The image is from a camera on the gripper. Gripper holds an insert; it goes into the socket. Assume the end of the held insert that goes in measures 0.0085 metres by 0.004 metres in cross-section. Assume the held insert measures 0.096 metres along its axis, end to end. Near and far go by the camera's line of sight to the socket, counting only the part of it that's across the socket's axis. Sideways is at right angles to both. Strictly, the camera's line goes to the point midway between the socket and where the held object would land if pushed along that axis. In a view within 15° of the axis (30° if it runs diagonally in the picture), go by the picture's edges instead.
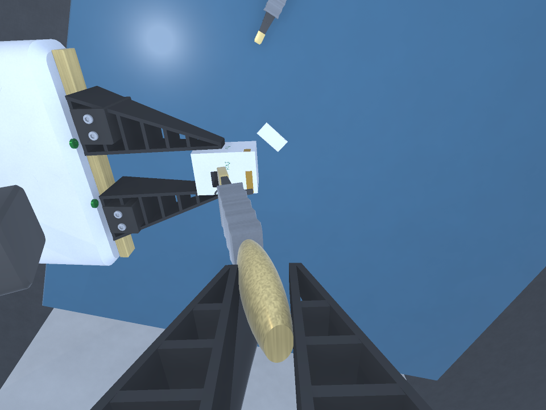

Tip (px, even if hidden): (221, 173)
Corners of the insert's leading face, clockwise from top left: (217, 167), (223, 167), (225, 179), (218, 180)
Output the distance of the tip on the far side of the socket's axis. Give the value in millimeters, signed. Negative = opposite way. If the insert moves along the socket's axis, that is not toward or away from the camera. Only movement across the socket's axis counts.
-10.1
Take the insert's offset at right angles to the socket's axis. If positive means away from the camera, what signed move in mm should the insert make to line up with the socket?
+10.1 mm
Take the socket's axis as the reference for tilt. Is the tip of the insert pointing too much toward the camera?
No
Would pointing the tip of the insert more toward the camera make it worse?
No
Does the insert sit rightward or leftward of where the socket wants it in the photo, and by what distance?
Rightward, 1.7 mm
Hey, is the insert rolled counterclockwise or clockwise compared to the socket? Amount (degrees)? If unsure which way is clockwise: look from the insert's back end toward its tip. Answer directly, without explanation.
0°
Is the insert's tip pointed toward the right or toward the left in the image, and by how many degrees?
Toward the left, 13°
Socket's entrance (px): (215, 179)
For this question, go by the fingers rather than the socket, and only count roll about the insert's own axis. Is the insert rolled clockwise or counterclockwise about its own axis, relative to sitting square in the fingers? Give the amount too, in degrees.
0°
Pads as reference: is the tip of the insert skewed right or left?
Left
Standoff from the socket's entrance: 13.0 mm
